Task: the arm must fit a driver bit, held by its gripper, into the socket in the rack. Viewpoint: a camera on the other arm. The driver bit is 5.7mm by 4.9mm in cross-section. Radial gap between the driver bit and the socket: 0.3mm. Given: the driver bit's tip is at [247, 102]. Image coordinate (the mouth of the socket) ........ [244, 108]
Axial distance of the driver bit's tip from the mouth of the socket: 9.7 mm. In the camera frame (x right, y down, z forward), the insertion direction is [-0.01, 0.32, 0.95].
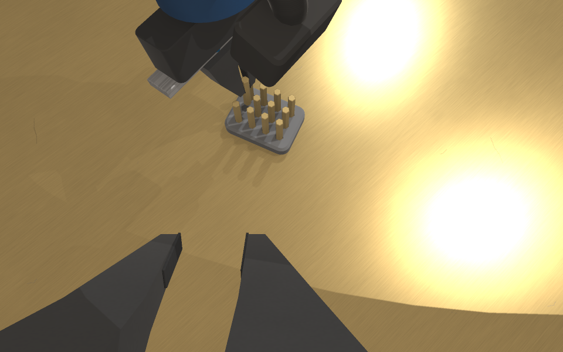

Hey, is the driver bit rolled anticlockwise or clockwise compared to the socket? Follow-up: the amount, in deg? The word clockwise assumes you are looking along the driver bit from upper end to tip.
Hard to tell from this view: probably between 19 degrees clockwise and 16 degrees anticlockwise. A closer look or another angle would help.
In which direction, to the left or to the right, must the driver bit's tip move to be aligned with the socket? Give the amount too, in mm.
Left, 2.6 mm
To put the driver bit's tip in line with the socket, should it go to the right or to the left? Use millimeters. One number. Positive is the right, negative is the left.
-2.6
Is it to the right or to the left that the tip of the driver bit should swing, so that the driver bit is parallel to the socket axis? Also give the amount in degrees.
0 degrees
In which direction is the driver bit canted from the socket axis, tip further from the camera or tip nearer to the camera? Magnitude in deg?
Nearer, 1 degree
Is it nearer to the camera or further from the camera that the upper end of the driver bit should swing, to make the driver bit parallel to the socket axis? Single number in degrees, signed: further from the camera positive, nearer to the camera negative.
-1
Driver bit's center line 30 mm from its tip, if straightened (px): [244, 81]
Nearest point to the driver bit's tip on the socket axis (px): [244, 102]
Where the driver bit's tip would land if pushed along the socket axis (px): [248, 108]
